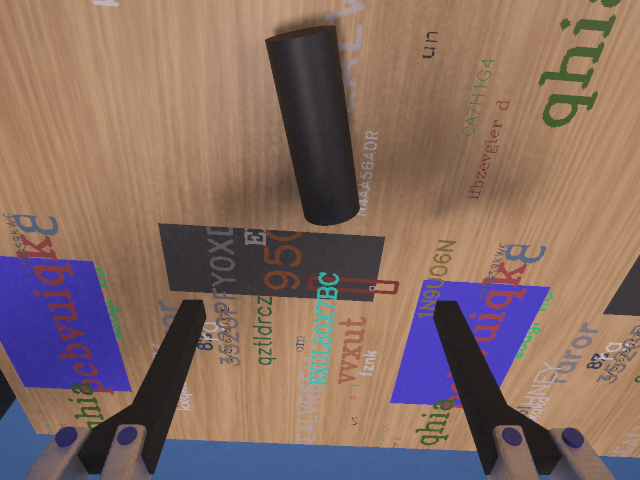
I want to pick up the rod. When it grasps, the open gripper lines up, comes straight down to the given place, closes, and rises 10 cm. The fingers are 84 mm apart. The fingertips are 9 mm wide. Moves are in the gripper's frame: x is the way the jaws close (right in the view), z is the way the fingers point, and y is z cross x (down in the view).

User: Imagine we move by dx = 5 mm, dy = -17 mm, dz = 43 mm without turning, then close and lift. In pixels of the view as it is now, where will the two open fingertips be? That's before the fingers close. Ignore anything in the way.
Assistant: [233, 210] and [427, 211]

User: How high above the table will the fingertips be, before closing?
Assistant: 14 mm

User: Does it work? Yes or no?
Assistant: Yes
